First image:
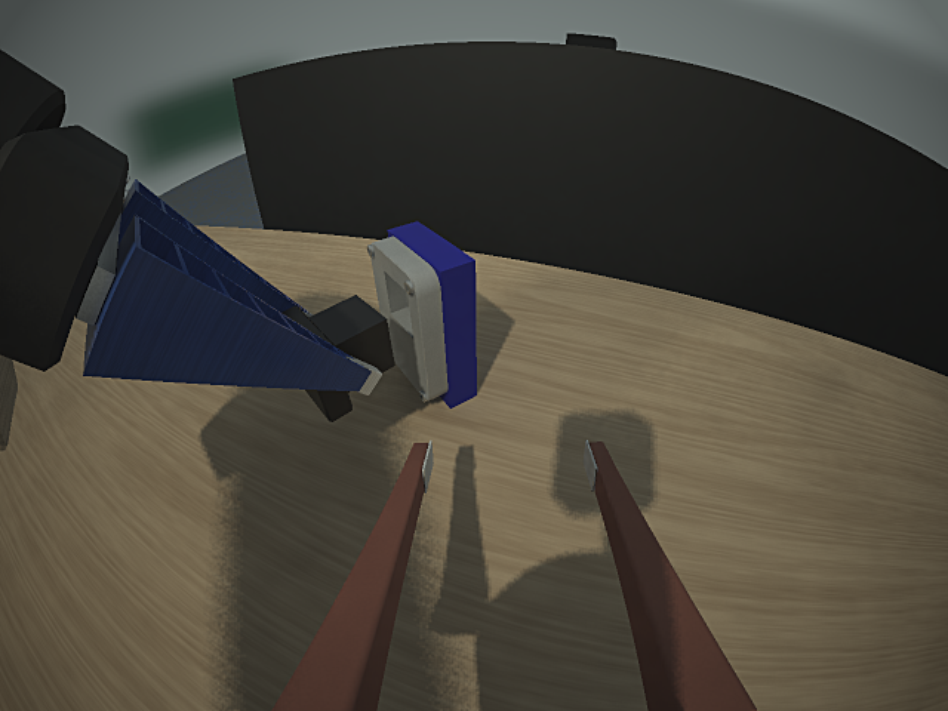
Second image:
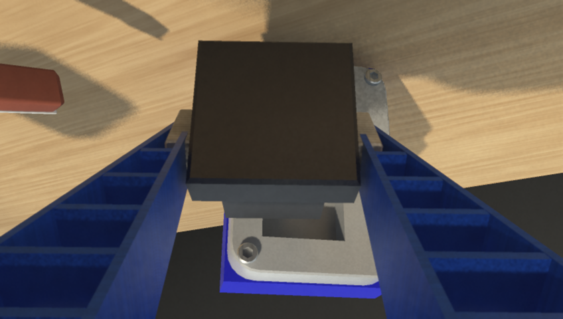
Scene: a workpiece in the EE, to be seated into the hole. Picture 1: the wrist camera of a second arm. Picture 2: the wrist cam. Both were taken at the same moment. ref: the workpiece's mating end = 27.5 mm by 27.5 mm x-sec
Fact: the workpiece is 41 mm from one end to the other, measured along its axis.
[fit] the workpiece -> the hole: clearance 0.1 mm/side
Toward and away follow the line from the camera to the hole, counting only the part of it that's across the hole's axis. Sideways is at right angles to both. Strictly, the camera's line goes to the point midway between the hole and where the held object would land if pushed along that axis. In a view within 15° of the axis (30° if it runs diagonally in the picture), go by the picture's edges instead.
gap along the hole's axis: 18.8 mm
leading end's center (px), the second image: (273, 175)
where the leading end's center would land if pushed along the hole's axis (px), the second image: (264, 197)
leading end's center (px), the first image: (375, 329)
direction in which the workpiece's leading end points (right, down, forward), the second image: [-0.02, 0.42, 0.91]
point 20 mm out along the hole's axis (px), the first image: (362, 317)
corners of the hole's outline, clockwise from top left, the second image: (263, 158), (341, 164), (345, 241), (262, 236)
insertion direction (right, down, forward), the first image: [0.83, -0.38, 0.41]
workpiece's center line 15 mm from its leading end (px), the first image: (348, 343)
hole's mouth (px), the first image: (398, 304)

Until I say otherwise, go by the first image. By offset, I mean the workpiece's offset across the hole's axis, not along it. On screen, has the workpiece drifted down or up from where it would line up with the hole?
Down
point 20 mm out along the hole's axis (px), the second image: (317, 176)

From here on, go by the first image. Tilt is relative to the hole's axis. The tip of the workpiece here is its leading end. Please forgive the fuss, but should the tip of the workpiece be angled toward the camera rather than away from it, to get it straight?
Yes

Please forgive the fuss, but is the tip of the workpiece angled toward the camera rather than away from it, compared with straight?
No
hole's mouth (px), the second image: (303, 198)

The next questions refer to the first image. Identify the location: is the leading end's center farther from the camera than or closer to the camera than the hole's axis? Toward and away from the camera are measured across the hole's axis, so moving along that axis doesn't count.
closer

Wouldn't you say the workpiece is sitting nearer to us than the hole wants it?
Yes
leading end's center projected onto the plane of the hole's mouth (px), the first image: (410, 316)
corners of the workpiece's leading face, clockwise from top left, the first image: (356, 294), (387, 318), (395, 365), (365, 339)
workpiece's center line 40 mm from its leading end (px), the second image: (274, 108)
